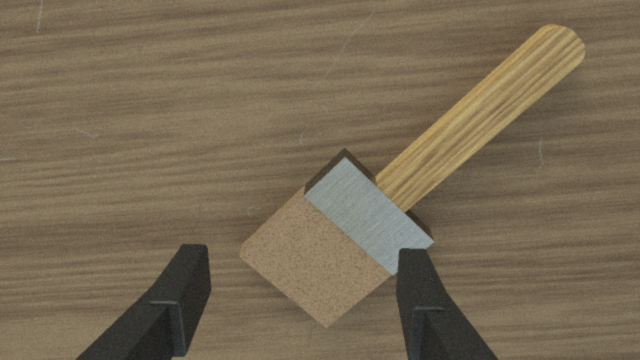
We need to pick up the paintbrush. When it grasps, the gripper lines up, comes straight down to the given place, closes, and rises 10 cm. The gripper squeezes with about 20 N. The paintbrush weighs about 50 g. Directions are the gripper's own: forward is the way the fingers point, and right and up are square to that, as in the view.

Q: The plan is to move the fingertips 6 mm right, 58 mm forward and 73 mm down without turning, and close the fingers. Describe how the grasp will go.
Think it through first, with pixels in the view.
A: Open fingertips: (259, 330) and (387, 333)
Their height above the table: 8 mm
Way in: clear.
The fingers overlap it by 4 mm from their tips.
They meet a corner or a slope.
That's too steep for friction to hold.
Answer: It slips out as the fingers close.

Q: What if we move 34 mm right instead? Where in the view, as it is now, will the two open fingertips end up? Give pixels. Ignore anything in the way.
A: (304, 270) and (493, 274)
